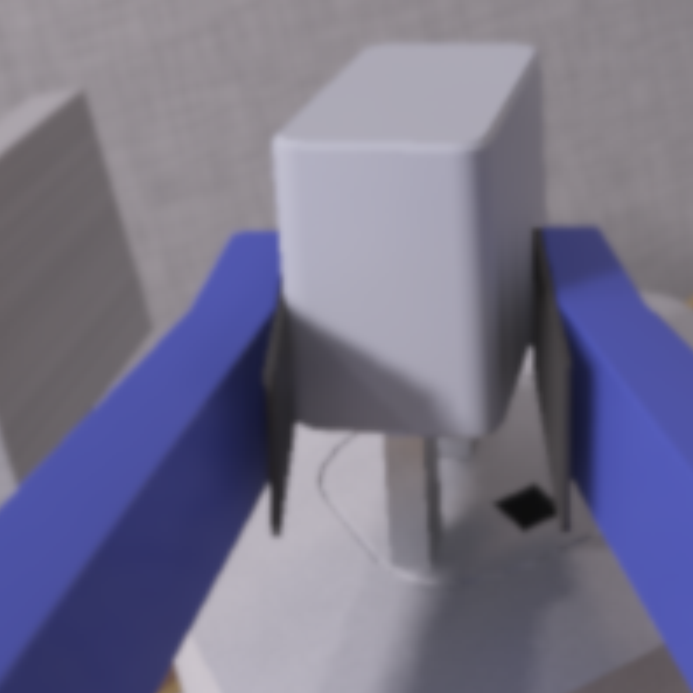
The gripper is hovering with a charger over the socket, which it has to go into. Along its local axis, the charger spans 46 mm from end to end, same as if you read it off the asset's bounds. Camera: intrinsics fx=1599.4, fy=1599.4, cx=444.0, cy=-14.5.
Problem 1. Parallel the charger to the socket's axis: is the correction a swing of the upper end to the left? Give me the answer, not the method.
yes
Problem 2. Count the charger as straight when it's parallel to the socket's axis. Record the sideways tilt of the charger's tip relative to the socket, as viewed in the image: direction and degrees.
Left, 10°
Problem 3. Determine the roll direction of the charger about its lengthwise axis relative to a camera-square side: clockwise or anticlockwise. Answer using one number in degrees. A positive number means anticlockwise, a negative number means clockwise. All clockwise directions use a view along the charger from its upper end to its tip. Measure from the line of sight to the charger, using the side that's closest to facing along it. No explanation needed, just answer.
-14
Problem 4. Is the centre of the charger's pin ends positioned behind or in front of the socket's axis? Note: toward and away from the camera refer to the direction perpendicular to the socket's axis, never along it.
in front
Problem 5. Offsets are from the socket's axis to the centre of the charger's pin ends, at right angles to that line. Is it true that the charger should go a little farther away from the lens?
Yes
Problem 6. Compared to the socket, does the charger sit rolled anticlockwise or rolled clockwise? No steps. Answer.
clockwise
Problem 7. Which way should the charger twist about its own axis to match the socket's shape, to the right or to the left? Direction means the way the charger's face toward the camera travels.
right
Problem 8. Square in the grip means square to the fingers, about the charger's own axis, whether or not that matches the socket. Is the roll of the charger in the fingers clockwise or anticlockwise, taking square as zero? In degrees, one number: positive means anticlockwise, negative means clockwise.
-13
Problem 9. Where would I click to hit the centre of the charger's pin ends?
[439, 497]
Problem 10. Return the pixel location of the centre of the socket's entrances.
[485, 467]
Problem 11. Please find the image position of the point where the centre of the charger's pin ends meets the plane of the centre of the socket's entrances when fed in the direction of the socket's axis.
[442, 505]
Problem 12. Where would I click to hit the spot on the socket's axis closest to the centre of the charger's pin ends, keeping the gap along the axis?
[483, 459]
